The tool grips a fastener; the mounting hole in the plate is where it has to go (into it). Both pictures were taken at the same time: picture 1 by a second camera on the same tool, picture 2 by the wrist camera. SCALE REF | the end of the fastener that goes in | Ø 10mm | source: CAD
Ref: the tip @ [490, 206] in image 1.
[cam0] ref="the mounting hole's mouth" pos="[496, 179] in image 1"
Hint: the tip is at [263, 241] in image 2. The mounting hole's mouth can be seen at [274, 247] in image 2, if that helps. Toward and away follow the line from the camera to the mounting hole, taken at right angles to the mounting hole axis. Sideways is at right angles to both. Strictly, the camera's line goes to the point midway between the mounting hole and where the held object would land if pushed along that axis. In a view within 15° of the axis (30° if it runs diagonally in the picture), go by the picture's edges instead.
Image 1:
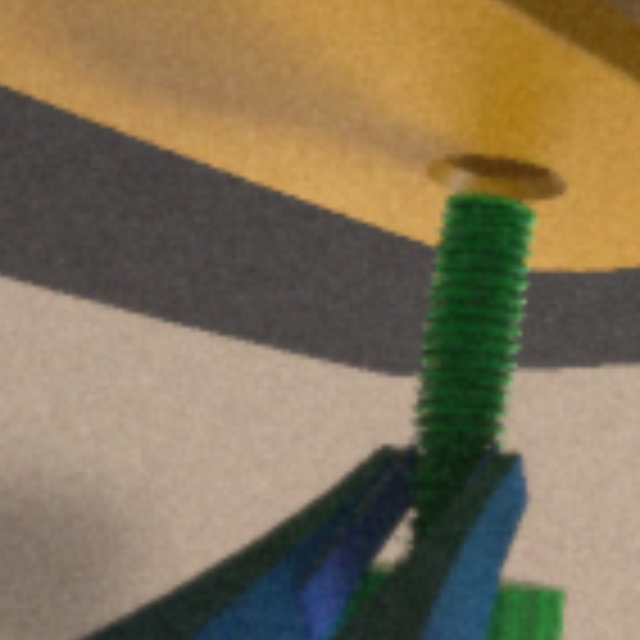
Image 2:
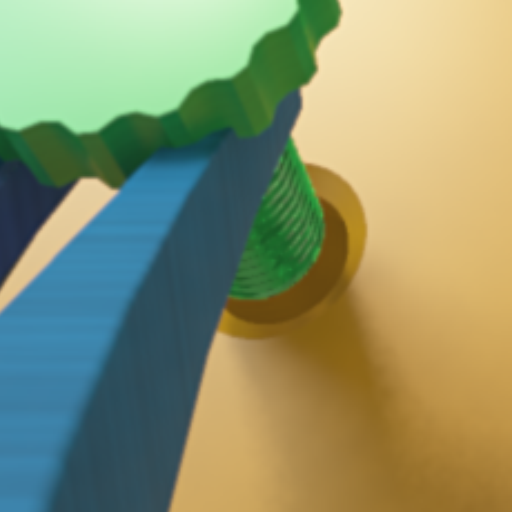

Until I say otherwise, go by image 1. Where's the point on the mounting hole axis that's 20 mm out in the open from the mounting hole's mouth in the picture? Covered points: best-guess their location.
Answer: [477, 374]
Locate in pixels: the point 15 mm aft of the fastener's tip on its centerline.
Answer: [468, 353]
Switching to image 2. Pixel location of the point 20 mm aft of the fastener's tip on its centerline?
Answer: [208, 128]
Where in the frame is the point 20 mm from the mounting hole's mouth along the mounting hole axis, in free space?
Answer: [208, 135]
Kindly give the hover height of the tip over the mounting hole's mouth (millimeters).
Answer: 3.1 mm
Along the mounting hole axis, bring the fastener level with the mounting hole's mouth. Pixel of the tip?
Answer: [272, 256]
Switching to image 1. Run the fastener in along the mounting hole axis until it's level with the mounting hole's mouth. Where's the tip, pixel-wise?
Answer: [494, 177]
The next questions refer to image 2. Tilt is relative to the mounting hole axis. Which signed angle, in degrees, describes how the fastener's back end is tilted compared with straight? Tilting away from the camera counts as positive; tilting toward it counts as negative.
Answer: -2°
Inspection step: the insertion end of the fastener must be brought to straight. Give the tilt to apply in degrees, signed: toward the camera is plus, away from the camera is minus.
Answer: 2°
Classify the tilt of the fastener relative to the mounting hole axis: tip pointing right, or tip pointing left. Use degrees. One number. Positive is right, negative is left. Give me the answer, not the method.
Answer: -2
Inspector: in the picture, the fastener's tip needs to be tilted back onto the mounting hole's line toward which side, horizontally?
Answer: Right
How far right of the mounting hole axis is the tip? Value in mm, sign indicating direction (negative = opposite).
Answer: -0.5
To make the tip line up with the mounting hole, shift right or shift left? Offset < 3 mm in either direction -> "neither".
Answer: neither
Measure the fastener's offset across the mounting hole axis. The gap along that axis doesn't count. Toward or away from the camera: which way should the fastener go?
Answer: Away from the camera
